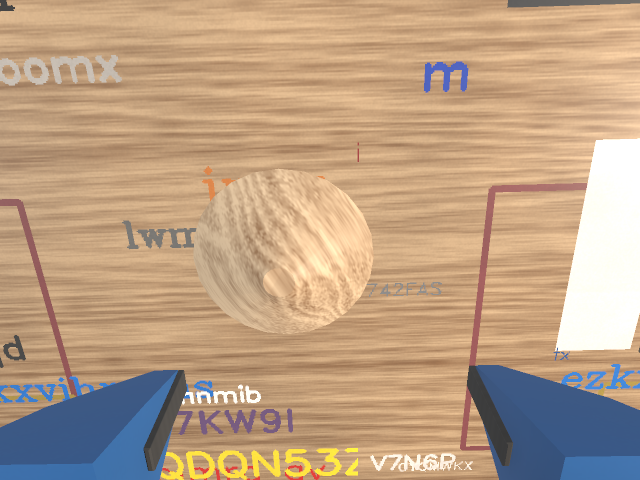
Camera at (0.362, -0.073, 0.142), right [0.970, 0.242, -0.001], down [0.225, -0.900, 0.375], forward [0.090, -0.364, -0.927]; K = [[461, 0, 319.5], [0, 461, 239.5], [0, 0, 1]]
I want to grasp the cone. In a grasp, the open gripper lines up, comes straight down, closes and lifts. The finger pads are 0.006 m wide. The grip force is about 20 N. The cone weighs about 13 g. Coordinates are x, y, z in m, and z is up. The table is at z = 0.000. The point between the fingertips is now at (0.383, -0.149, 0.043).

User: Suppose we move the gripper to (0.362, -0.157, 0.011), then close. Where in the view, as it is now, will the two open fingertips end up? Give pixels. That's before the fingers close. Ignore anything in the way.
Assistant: (145, 322) and (369, 318)

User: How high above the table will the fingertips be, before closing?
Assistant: 0.011 m

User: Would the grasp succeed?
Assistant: No.

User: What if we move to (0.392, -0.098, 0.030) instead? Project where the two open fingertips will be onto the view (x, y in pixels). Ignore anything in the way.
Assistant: (261, 190) and (559, 185)

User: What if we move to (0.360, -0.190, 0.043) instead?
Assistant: (88, 473) and (342, 469)
